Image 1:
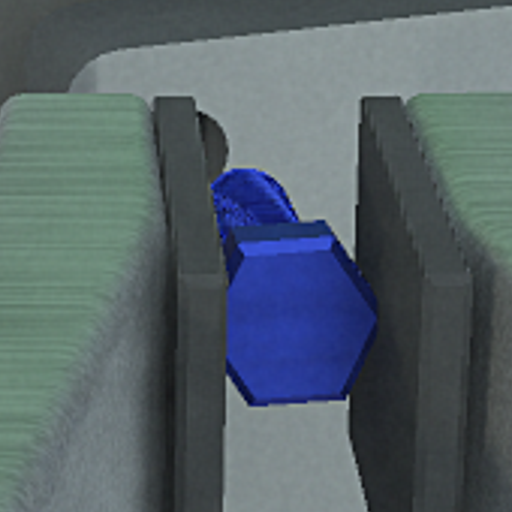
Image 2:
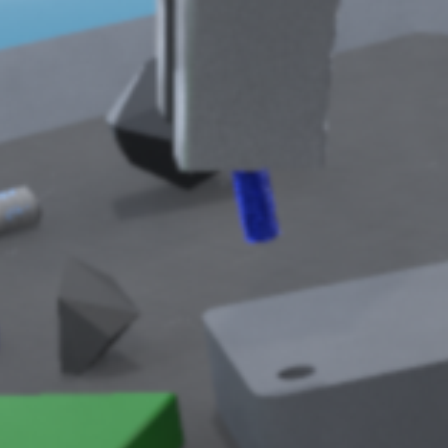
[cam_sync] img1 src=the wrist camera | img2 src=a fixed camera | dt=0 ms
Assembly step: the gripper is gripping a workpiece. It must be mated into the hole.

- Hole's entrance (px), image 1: (185, 152)
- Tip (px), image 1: (244, 209)
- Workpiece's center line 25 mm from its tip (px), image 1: (284, 304)
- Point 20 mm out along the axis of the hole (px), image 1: (250, 223)
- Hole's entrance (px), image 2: (296, 372)
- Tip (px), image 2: (262, 235)
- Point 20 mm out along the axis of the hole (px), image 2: (280, 260)
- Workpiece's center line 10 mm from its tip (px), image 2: (251, 180)
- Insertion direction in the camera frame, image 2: [0.10, 0.94, 0.32]
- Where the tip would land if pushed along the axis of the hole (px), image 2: (283, 378)
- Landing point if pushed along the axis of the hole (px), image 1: (163, 121)
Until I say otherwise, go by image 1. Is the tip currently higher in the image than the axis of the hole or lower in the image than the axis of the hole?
Higher
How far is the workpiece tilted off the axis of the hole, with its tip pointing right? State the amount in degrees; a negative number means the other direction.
9
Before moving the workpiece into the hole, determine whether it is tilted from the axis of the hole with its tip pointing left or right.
Right
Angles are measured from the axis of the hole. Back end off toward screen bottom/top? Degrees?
Toward screen top, 3°
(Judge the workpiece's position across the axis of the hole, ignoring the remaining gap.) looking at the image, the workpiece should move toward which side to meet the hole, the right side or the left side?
the right side
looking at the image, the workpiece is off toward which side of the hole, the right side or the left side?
the left side
